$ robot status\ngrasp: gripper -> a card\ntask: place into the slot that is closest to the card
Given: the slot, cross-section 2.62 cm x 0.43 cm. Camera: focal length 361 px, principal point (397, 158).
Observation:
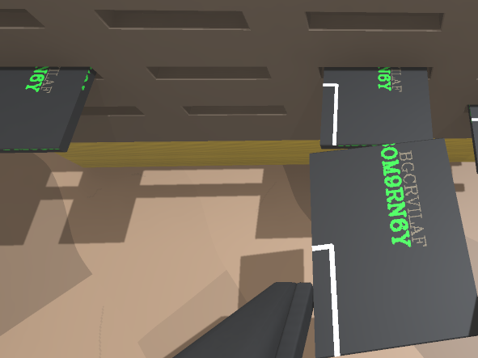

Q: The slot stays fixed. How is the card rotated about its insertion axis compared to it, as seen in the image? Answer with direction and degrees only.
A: counterclockwise 3 degrees
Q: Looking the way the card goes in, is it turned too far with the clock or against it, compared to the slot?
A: Against it
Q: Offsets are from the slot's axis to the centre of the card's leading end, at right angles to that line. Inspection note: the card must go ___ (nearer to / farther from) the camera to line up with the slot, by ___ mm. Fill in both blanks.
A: Nearer to, 5 mm
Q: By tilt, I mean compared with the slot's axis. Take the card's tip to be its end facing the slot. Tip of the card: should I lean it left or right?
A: Right.
